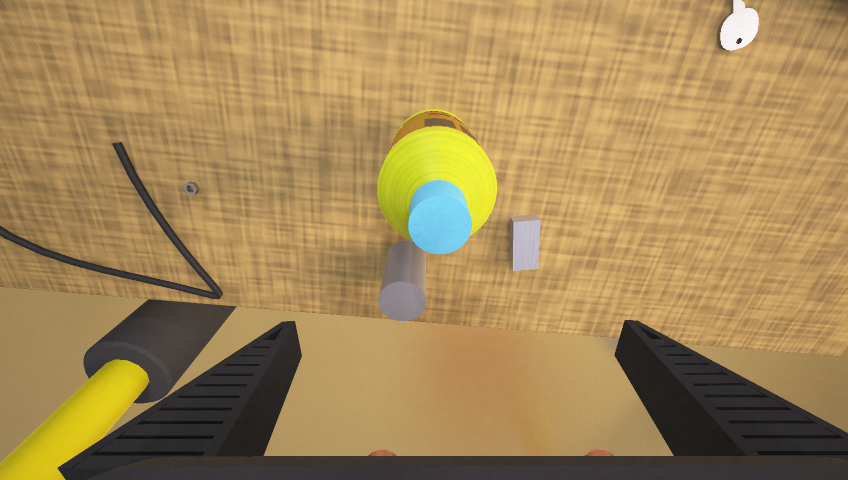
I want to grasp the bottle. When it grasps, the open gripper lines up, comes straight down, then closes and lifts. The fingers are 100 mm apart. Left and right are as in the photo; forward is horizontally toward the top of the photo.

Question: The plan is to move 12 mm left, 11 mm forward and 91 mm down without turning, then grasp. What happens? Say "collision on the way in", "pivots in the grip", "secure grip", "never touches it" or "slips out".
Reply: secure grip
